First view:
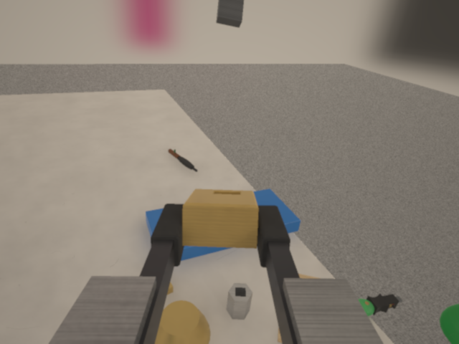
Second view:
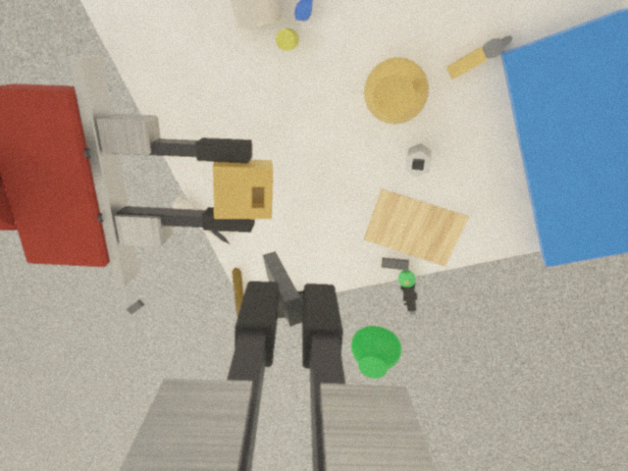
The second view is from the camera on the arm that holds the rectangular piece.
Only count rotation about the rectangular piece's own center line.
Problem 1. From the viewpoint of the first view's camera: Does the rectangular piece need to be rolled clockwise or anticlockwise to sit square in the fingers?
Anticlockwise
